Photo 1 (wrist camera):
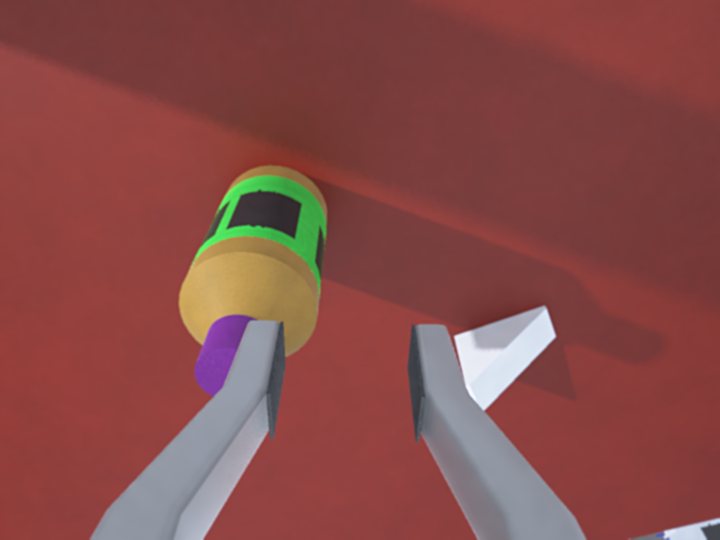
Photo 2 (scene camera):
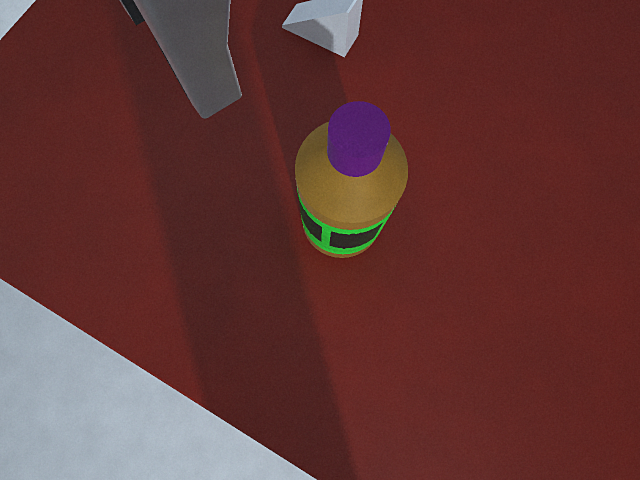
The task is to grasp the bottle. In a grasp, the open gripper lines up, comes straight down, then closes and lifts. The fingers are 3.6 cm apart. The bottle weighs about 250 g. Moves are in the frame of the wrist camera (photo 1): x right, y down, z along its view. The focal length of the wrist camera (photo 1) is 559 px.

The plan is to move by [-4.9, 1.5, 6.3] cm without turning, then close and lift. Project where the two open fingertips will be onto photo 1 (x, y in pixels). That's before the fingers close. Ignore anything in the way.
[183, 360] and [273, 362]

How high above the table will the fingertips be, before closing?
13.6 cm

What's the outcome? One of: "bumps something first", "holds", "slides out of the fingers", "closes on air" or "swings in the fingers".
holds
